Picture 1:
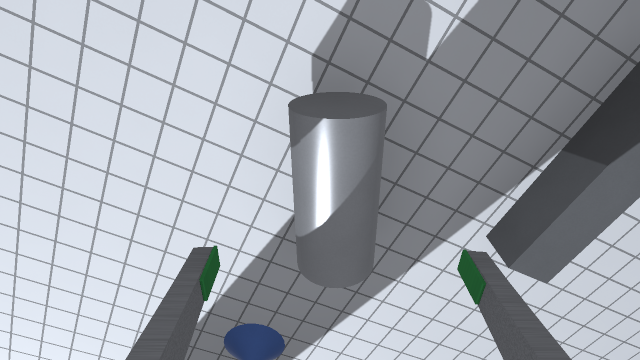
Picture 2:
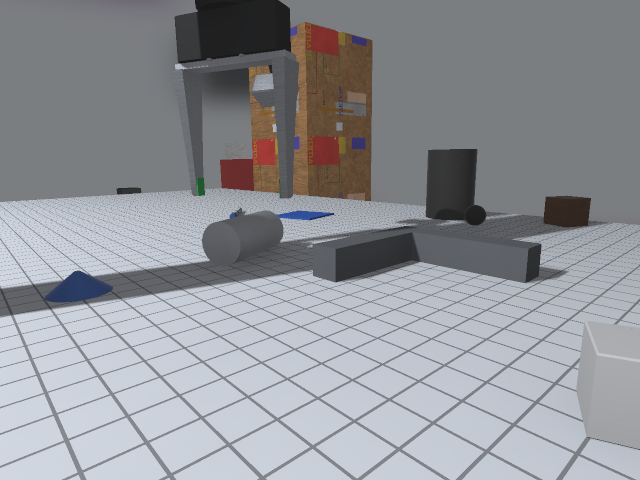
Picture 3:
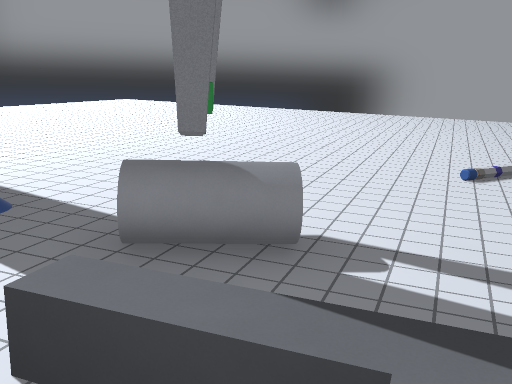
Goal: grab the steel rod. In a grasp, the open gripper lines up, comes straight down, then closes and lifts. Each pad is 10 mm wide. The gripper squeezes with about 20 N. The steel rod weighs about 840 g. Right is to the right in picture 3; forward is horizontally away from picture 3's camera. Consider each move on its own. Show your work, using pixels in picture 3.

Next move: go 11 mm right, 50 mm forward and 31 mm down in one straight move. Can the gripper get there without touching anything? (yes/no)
Path of the gripper's tip: (199, 121) to (227, 166)
Height above the table: 59 mm to 29 mm
After 43 mm, a finger hits the steel rod at (209, 171).
Answer: no

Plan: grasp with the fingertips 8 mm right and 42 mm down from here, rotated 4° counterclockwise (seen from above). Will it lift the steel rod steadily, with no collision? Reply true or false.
Open fingertips: (212, 187) and (220, 237)
Their height above the table: 17 mm
Way in: clear.
The fingers overlap it by 23 mm from their tips.
Width at the pads: 40 mm
Once gripped, the pads press on it head-on.
Weight: about 840 g
Center of mass: (211, 202), 2 mm horizontally from the middle of where it's gripped
The pads can hold that.
Answer: true

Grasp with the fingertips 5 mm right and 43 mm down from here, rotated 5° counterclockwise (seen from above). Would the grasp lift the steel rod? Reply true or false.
Open fingertips: (204, 189) and (216, 240)
Their height above the table: 16 mm
Way in: clear.
The fingers overlap it by 24 mm from their tips.
Width at the pads: 40 mm
Once gripped, the pads press on it head-on.
Weight: about 840 g
Center of mass: (211, 202), 1 mm horizontally from the middle of where it's gripped
The pads can hold that.
Answer: true

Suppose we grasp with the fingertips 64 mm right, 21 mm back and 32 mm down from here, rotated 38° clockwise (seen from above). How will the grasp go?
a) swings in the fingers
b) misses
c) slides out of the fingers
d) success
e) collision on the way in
Open fingertips: (284, 225) and (376, 186)
Their height above the table: 28 mm
Way in: clear.
Between the pads: nothing. They close 11 mm to the side of it.
Answer: b

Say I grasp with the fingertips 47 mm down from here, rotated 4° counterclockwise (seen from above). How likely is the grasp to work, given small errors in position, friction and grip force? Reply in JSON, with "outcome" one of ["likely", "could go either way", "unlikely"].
Open fingertips: (198, 195) and (200, 249)
Their height above the table: 12 mm
Way in: clear.
The fingers overlap it by 29 mm from their tips.
Width at the pads: 40 mm
Once gripped, the pads press on it head-on.
Weight: about 840 g
Center of mass: (211, 202), 6 mm horizontally from the middle of where it's gripped
The pads can hold that.
Answer: {"outcome": "likely"}
